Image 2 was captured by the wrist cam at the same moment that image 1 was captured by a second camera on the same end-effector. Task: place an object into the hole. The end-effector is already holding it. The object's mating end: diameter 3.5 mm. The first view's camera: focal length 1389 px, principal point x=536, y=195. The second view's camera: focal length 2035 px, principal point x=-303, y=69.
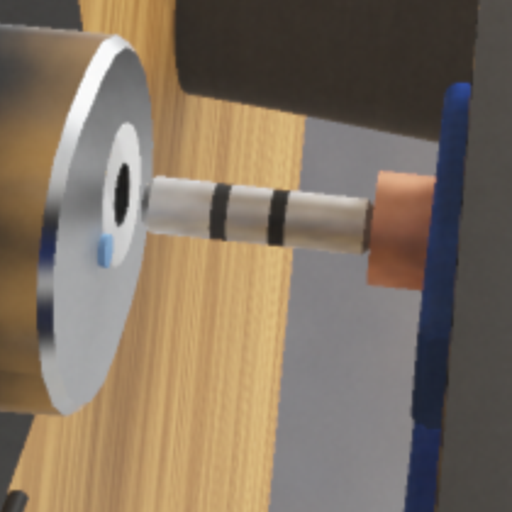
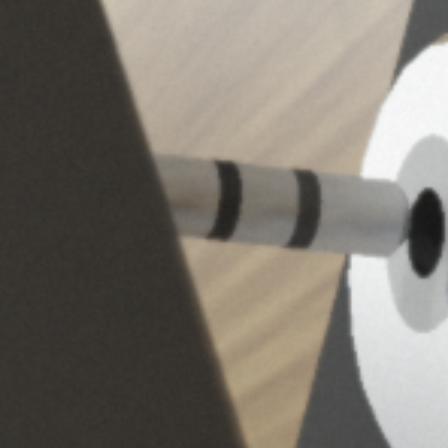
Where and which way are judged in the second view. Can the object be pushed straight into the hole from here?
Yes. It's lined up and straight, so guide it straight in.
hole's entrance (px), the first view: x=121, y=194
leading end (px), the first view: x=145, y=203
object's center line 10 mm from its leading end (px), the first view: x=309, y=221
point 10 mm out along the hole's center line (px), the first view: x=286, y=209
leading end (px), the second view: x=398, y=220
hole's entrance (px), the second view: x=426, y=233
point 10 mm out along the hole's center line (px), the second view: x=203, y=214
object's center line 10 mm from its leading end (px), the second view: x=176, y=195
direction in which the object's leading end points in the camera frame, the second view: [0.99, 0.11, 0.07]
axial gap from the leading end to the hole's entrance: 1 mm
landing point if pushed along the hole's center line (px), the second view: x=430, y=223
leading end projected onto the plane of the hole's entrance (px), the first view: x=122, y=201
